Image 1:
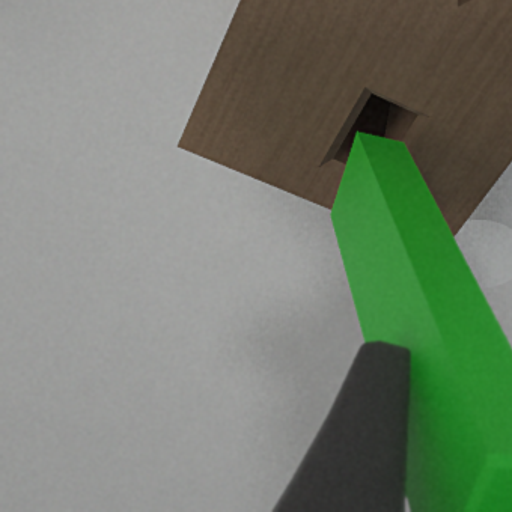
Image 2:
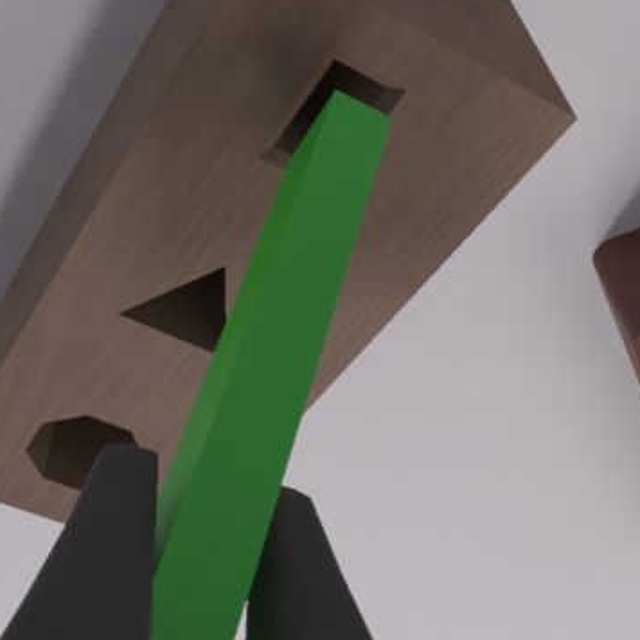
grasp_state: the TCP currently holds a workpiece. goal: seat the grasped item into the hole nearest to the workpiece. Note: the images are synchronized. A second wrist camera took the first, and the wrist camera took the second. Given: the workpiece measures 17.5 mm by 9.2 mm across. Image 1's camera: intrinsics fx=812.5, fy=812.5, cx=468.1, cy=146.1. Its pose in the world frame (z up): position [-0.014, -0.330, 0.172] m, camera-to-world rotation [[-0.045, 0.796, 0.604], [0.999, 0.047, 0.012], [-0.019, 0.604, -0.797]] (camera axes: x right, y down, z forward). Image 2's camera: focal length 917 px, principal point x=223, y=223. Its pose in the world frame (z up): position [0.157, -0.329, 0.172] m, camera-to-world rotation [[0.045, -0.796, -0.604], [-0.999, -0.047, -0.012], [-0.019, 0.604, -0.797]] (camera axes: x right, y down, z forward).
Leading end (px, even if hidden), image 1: x=366, y=177
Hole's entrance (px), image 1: x=373, y=143
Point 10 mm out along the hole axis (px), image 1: x=367, y=175
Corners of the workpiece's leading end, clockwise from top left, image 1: x=359, y=135, x=397, y=143, x=372, y=216, x=334, y=209
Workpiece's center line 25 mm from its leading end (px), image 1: x=391, y=243
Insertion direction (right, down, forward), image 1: [0.02, -0.60, 0.80]
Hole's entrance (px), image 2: x=330, y=124
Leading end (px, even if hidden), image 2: x=339, y=136
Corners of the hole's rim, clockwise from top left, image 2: x=335, y=65, x=389, y=93, x=324, y=178, x=273, y=152
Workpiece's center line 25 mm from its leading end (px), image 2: x=296, y=261
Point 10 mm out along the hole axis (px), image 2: x=334, y=158
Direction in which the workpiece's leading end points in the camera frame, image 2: [0.31, -0.73, 0.61]
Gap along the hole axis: 0.0076 m
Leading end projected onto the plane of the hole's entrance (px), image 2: x=335, y=111
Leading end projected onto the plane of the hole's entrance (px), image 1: x=370, y=152

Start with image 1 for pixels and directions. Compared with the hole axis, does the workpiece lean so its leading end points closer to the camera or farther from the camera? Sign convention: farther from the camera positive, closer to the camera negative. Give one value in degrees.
16

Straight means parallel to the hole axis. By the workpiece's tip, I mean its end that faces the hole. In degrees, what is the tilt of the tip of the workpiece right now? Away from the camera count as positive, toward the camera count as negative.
+16°

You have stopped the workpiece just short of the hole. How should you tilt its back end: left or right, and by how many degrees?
Left, 14°

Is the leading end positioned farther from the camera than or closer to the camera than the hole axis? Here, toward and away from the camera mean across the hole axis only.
Farther

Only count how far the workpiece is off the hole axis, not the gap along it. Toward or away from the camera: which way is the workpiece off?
Away from the camera

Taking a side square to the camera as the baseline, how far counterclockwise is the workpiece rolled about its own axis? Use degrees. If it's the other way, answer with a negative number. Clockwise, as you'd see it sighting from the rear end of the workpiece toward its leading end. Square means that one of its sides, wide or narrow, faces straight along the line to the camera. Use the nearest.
-36

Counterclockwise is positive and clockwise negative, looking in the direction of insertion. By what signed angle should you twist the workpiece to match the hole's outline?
-7°

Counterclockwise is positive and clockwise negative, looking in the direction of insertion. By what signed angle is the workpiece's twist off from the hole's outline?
+7°

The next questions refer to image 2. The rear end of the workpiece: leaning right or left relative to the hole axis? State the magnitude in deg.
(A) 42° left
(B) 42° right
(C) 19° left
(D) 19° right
C

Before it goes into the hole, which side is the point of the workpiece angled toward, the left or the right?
It's angled toward the right.

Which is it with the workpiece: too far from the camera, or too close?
Too close to the camera, 2.1 mm.

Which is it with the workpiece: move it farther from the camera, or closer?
Move it farther from the camera, 2.1 mm.
